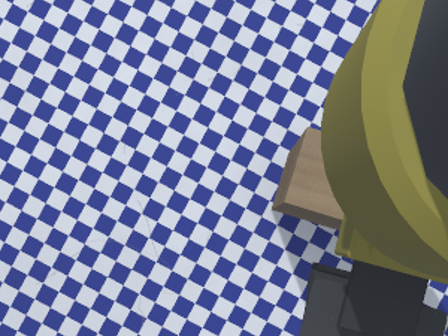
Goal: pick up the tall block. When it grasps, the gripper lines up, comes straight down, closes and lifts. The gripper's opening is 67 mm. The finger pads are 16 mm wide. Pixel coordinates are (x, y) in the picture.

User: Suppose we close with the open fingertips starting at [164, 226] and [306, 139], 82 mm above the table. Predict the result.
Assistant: A finger hits the tall block on the way in.
